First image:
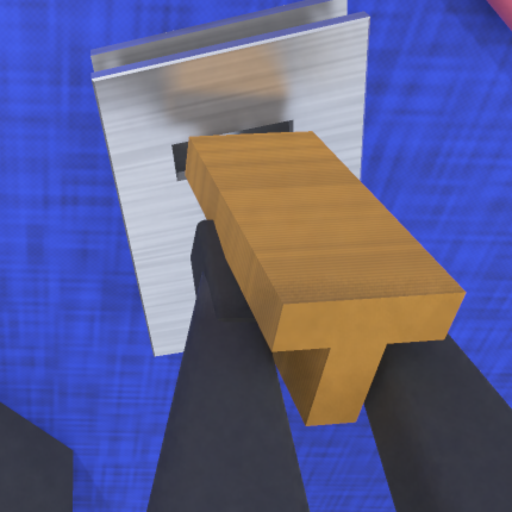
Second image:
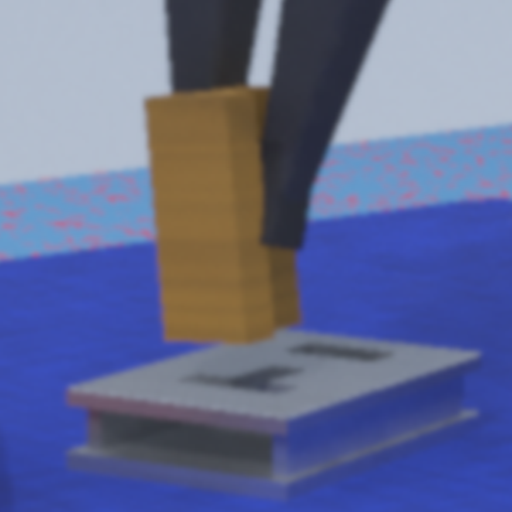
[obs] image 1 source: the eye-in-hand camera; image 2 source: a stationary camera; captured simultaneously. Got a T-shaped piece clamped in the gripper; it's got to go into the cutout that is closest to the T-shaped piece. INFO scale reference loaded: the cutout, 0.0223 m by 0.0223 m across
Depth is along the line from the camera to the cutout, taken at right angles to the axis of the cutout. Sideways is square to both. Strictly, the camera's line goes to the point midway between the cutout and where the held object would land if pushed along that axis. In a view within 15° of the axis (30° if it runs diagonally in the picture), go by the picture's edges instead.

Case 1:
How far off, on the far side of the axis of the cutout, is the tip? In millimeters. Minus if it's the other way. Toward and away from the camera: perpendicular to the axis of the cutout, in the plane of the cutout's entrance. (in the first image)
-4
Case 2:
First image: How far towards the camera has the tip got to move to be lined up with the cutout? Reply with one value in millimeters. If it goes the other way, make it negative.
-4
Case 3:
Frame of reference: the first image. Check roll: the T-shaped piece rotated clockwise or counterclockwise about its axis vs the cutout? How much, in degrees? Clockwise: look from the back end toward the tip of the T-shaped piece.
13° clockwise
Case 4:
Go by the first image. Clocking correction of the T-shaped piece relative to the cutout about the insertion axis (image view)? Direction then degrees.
CCW 13 deg
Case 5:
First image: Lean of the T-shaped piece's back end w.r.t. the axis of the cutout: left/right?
Right
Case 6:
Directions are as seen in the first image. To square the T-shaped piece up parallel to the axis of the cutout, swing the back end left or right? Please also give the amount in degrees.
6° left
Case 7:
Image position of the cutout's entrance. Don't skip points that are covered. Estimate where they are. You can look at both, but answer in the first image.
[236, 183]
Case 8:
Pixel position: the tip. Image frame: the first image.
[241, 189]
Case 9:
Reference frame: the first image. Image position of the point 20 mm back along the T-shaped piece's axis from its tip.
[280, 252]
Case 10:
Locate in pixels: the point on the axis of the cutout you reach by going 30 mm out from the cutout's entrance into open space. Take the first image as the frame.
[272, 280]
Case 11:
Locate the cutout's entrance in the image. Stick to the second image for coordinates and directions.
[257, 377]
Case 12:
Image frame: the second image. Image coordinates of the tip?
[247, 333]
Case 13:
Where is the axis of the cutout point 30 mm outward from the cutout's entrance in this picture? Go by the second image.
[259, 218]
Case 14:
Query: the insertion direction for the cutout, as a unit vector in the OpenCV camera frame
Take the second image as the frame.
[-0.02, 0.99, 0.13]
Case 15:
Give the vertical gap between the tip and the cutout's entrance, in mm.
9
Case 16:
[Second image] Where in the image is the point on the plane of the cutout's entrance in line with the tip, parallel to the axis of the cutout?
[247, 381]
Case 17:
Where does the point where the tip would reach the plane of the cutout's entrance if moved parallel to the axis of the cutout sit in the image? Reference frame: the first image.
[232, 165]
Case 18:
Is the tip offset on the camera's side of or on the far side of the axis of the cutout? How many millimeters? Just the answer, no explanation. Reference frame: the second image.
4 mm to the camera's side
